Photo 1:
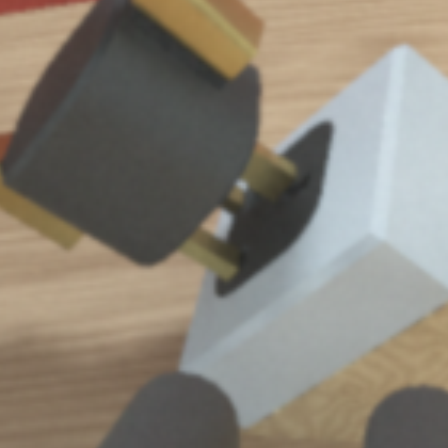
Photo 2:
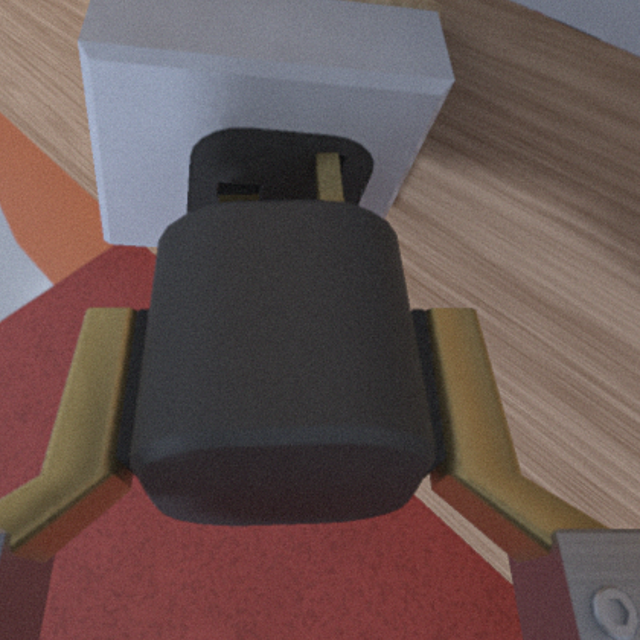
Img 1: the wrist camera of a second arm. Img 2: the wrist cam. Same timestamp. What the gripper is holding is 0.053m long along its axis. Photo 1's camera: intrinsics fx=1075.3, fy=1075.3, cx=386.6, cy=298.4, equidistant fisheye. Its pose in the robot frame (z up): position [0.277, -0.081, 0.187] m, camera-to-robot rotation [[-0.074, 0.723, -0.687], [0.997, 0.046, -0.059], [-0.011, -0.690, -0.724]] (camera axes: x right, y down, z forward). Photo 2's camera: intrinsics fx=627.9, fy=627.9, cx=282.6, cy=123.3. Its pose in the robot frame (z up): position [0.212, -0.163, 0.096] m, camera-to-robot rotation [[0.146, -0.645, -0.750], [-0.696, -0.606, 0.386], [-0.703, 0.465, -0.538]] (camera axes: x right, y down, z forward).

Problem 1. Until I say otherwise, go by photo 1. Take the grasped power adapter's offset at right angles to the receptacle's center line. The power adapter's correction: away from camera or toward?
Away from the camera.
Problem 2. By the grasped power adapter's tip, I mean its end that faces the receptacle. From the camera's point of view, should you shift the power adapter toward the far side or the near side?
The far side
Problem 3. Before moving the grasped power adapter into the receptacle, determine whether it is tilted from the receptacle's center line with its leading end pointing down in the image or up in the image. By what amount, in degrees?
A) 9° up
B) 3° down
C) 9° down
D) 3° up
D
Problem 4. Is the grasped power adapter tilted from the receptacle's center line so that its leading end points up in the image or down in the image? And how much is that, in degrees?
Up, 3°
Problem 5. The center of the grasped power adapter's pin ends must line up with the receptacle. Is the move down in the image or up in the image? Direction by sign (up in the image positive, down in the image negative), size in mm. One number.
1
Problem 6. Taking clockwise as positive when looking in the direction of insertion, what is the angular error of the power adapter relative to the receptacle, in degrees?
-8°
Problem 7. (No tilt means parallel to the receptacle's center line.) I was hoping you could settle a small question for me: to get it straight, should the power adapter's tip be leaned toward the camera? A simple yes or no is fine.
Yes
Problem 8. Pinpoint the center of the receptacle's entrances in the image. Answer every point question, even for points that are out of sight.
(273, 206)
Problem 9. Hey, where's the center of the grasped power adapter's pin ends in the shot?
(263, 207)
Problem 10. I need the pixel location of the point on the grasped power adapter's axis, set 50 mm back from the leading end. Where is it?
(69, 82)
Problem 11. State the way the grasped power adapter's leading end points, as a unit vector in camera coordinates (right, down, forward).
[0.73, 0.47, 0.49]
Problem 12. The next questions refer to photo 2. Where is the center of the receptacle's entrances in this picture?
(275, 194)
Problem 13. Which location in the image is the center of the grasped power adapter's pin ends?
(276, 198)
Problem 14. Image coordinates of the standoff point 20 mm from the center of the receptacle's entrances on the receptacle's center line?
(274, 283)
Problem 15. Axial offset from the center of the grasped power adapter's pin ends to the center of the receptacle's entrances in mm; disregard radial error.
2 mm
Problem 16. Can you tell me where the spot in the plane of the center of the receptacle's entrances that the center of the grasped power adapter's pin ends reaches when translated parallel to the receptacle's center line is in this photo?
(276, 188)
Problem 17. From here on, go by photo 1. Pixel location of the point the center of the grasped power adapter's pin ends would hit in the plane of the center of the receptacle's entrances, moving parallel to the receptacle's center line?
(272, 212)
